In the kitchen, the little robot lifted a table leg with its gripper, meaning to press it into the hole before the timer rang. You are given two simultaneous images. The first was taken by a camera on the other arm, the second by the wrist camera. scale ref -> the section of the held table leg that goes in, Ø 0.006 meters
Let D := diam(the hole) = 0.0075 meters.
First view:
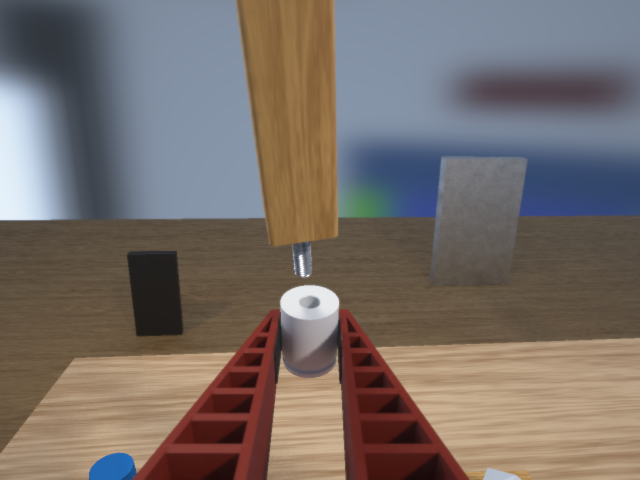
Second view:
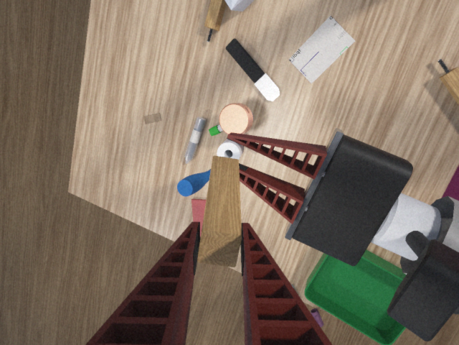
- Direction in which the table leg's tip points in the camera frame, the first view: [0.04, 0.77, 0.63]
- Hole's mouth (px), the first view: [309, 301]
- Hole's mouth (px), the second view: [228, 154]
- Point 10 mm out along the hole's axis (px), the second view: [226, 156]
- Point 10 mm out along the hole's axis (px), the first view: [309, 277]
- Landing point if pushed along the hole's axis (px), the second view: [227, 156]
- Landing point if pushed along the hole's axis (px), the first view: [303, 301]
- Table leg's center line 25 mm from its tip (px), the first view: [298, 211]

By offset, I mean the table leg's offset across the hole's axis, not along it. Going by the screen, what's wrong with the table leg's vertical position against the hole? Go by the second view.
It's low

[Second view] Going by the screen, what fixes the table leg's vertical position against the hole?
Bring it higher

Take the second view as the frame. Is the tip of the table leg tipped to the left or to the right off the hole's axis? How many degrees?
Left, 10°

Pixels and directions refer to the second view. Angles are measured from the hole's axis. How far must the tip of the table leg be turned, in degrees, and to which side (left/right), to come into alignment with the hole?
10 degrees, right
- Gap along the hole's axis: 12 mm

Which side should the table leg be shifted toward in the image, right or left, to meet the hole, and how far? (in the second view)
Right, 1 mm

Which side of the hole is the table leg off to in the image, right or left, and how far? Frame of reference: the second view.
Left, 1 mm

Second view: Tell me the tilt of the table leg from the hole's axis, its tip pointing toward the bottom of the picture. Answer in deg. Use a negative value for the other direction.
-7
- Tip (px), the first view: [303, 271]
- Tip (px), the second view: [224, 159]

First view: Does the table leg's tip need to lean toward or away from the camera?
It needs to lean toward the camera.
